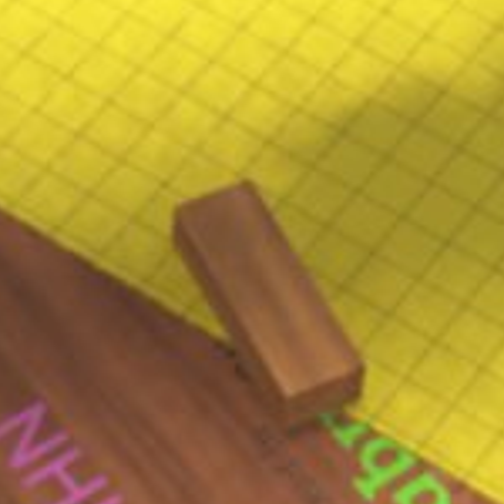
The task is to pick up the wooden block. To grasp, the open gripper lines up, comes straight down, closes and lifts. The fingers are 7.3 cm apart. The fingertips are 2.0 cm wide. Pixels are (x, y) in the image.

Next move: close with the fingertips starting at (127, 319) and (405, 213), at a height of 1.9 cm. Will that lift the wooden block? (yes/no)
no
